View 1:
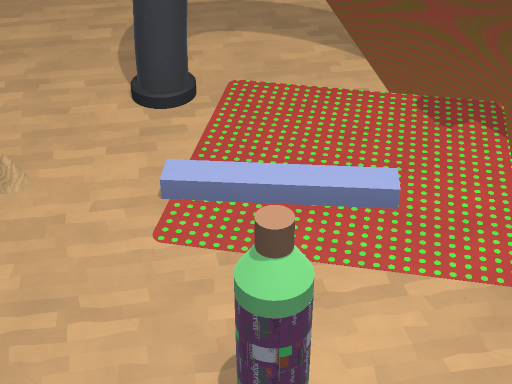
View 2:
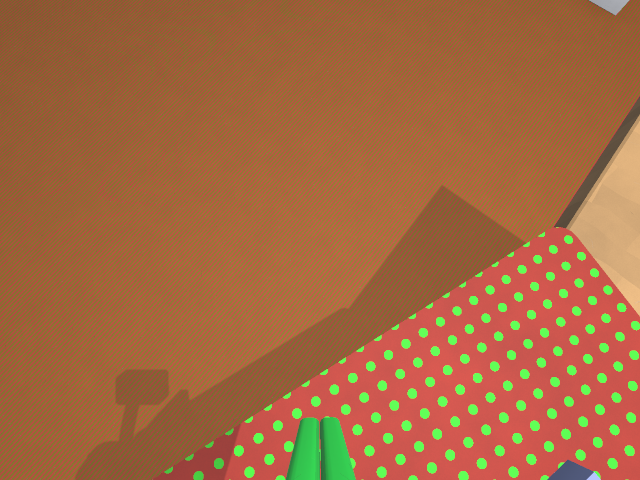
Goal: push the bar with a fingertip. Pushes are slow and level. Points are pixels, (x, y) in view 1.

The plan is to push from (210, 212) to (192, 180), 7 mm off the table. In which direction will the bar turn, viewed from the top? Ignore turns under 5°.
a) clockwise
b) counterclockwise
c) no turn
a
